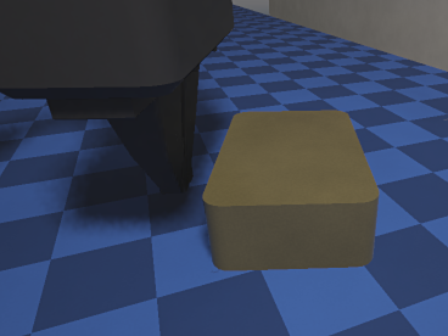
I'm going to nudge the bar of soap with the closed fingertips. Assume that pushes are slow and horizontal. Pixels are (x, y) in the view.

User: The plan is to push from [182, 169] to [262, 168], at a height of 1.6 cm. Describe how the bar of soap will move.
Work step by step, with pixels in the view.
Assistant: In the view, it goes mostly right.
The center of mass is at [292, 173]. Projected to the push's height, it's at [291, 167].
The push's line passes through the center of mass.
Pushing right, through the center of mass, slides it with almost no turn.
Answer: It slides along with almost no turn.
